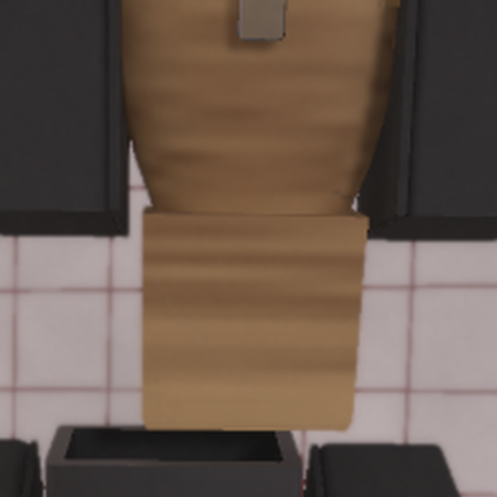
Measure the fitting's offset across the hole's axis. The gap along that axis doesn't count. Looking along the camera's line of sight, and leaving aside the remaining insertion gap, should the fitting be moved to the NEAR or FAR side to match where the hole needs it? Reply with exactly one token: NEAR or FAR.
NEAR
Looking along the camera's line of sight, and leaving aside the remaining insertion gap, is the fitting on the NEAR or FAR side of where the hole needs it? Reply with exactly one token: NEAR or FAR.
FAR
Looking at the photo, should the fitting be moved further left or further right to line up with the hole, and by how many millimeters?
Further left, 5 mm
